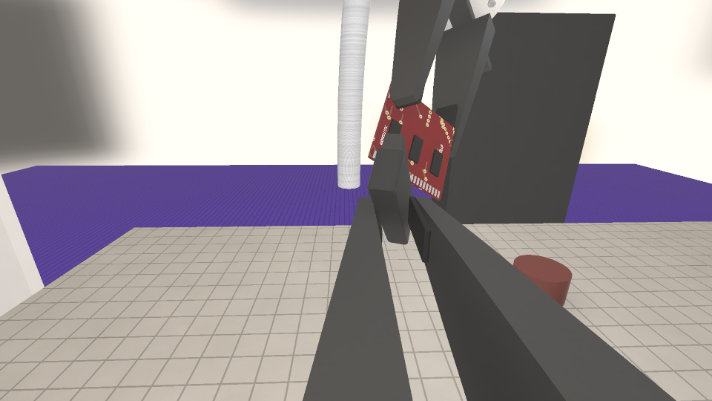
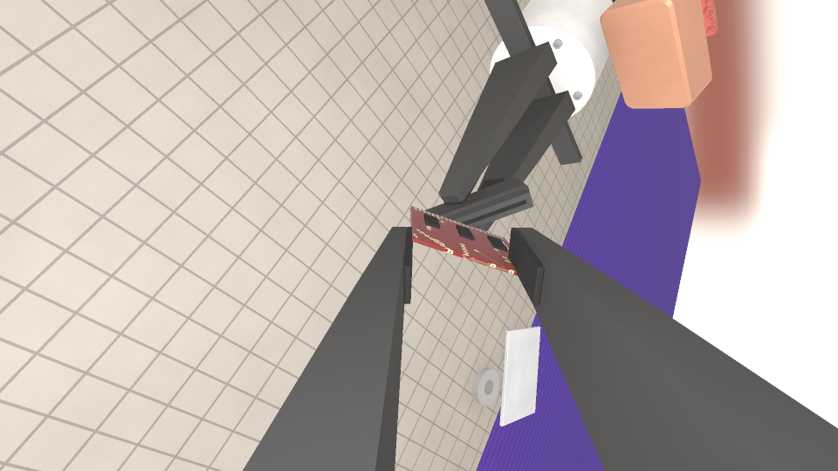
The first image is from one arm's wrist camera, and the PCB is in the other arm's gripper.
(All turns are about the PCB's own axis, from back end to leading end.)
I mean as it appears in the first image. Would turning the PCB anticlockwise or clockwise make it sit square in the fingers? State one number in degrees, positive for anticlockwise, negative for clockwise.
-19

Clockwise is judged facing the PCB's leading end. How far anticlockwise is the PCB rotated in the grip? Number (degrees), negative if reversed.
19
